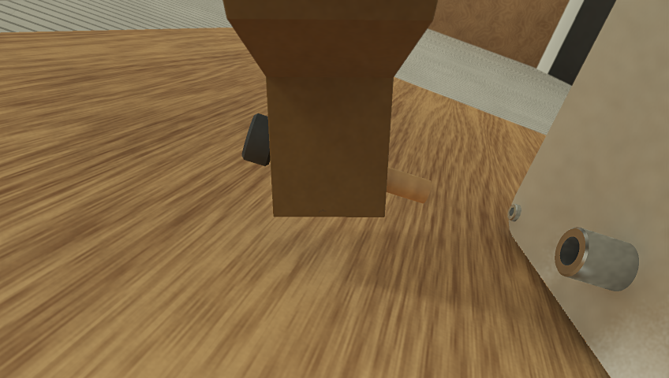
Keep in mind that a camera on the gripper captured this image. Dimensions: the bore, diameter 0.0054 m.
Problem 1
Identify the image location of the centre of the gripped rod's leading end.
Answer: (426, 191)

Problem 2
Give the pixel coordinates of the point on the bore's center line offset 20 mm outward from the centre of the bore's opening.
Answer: (467, 219)

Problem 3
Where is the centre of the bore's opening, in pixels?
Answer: (569, 250)

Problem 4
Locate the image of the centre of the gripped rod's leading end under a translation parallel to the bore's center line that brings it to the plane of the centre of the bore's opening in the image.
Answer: (570, 237)

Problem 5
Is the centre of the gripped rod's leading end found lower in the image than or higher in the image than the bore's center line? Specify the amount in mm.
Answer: Higher, 2 mm

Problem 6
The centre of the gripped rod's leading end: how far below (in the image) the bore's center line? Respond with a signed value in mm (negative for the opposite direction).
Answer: -2

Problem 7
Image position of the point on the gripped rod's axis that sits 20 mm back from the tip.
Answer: (316, 157)

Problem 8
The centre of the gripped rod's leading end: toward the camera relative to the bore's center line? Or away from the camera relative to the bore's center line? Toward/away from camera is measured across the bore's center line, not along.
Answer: Away

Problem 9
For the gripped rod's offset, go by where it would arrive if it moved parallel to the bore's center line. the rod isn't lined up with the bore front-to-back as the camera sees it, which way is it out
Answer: back, away from the camera

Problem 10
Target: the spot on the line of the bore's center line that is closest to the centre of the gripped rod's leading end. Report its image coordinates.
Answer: (423, 205)

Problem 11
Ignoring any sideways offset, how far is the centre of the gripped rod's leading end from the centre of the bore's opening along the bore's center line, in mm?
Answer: 28 mm

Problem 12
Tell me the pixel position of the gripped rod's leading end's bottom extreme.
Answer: (422, 203)

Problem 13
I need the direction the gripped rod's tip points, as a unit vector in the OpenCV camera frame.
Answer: [0.95, 0.29, 0.13]

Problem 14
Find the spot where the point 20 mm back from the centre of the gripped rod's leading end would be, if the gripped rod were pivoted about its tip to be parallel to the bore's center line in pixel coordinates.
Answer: (316, 157)

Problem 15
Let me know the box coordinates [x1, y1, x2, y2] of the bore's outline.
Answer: [559, 236, 579, 265]

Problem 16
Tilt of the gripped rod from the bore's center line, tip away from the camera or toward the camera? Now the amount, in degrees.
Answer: 0°

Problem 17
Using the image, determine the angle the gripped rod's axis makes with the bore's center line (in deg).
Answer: 0°
